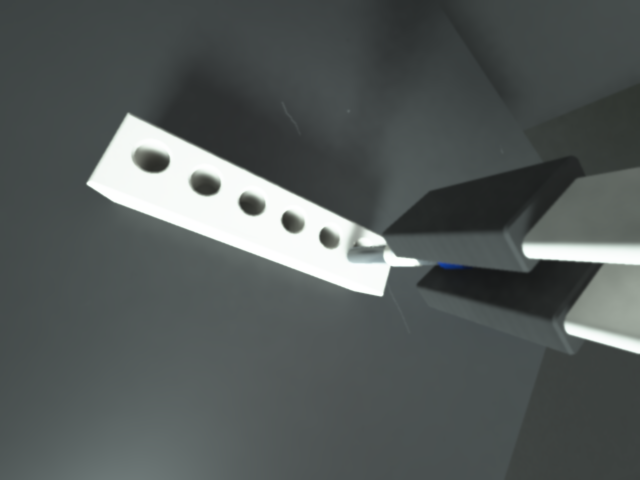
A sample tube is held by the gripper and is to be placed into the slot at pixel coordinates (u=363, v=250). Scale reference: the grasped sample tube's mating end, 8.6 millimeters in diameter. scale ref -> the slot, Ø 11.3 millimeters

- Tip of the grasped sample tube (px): (351,256)
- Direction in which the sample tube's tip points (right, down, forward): [-0.43, 0.09, 0.90]
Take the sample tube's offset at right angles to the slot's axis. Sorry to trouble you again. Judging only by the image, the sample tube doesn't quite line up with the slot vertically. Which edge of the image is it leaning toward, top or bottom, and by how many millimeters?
Bottom, 2 mm
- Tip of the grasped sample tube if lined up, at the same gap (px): (364,250)
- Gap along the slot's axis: 1 mm
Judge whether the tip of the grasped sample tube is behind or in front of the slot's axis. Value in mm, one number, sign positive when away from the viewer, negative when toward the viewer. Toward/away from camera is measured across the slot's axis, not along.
-8
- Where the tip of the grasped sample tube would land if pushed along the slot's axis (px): (350,256)
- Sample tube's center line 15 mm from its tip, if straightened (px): (369,255)
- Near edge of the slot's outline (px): (353,251)
